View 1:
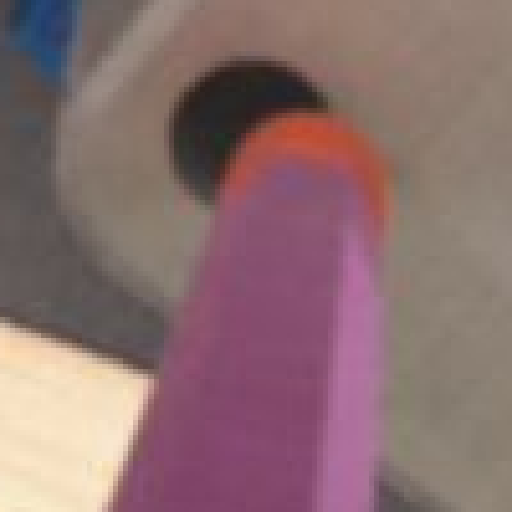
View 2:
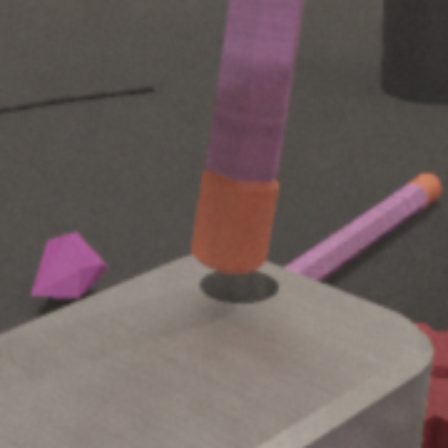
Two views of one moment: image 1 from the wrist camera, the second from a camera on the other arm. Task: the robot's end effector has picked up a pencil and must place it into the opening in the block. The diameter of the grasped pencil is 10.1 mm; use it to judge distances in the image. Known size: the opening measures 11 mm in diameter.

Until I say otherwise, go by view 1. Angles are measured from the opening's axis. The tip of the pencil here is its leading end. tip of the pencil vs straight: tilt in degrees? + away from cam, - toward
+8°
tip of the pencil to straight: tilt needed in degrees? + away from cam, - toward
-8°
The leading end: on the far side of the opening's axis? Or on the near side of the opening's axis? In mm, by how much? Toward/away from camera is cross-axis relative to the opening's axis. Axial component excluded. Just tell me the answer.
Far side, 2 mm
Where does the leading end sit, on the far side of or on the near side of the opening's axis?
Far side
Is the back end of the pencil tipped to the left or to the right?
left
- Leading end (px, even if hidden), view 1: (306,187)
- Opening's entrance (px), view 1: (251,139)
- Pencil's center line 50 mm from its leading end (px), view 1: (262,408)
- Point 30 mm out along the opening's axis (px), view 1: (270,306)
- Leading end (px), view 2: (227,262)
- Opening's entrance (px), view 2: (239,285)
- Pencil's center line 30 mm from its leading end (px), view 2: (261,40)
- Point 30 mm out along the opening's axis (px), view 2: (244,73)
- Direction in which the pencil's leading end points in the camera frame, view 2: [-0.09, 0.93, 0.34]
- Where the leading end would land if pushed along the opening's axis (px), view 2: (226,295)
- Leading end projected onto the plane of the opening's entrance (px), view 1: (302,163)
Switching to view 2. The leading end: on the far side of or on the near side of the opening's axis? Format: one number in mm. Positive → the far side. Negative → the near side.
-3
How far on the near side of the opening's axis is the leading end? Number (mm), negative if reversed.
3
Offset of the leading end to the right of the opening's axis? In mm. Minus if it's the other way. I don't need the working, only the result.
-2
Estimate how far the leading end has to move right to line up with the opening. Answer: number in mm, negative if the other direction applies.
2
